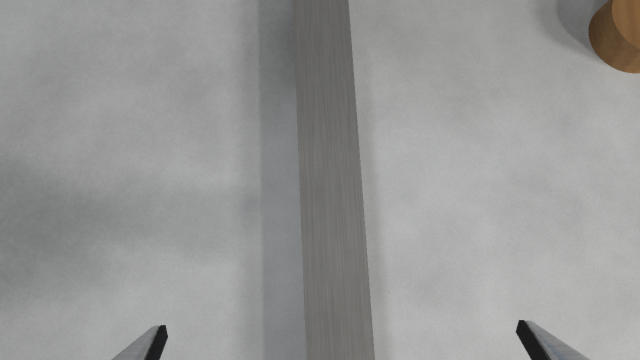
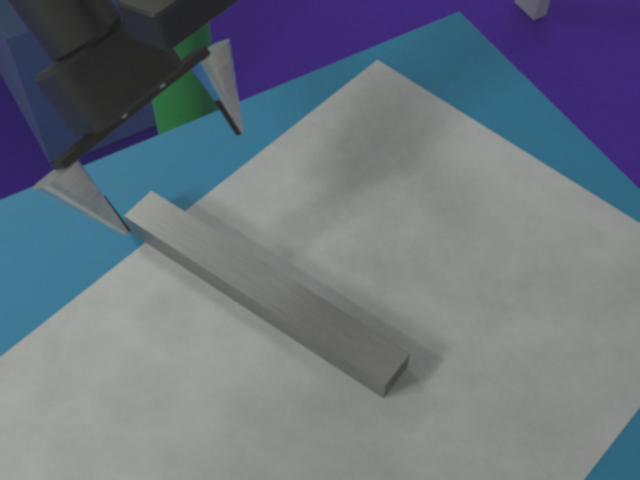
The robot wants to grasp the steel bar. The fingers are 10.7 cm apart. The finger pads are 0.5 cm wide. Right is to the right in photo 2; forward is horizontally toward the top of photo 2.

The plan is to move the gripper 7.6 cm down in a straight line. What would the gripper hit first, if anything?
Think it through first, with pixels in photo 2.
Path of the gripper's tip: (186, 181) to (197, 245)
Height above the table: 8.4 cm to 0.8 cm
Nothing is in the way.
Answer: Nothing
